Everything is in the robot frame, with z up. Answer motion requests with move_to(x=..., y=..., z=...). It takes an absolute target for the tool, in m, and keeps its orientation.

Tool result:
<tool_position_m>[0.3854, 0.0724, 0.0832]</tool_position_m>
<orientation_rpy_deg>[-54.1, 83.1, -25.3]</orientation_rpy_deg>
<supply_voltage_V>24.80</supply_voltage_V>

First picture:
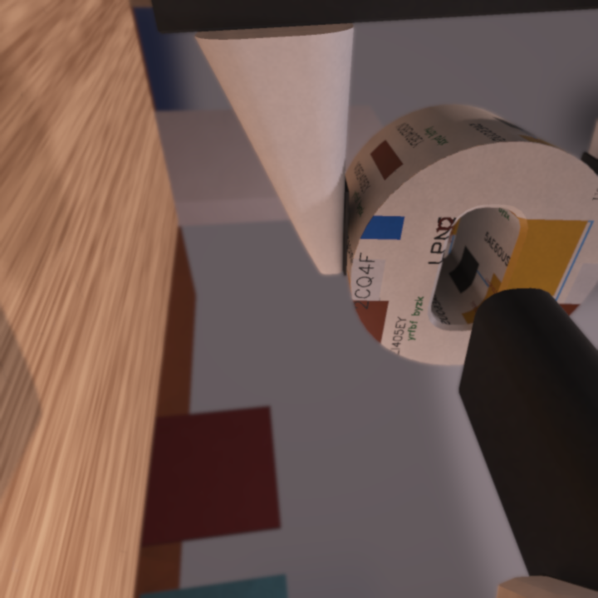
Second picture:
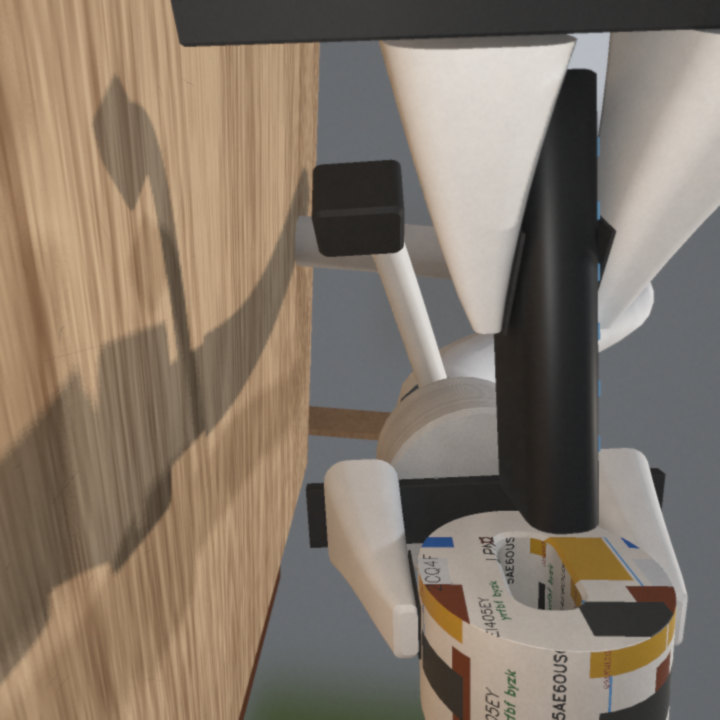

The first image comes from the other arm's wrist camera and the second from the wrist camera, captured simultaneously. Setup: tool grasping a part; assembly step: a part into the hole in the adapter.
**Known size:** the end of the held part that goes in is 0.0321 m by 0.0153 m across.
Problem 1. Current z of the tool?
0.0832 m
